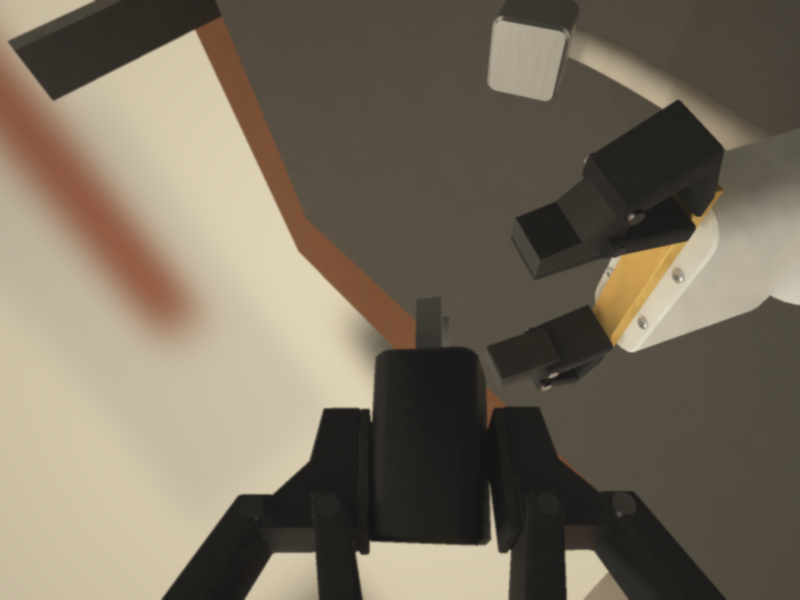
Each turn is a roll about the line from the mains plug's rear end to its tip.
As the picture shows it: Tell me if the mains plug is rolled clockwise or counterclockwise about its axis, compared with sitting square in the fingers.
Counterclockwise
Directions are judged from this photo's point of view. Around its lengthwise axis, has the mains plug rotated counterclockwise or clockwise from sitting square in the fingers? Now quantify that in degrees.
13.8 deg counterclockwise
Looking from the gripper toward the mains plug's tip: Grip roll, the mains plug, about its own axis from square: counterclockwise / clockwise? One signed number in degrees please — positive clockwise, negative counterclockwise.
-13.8
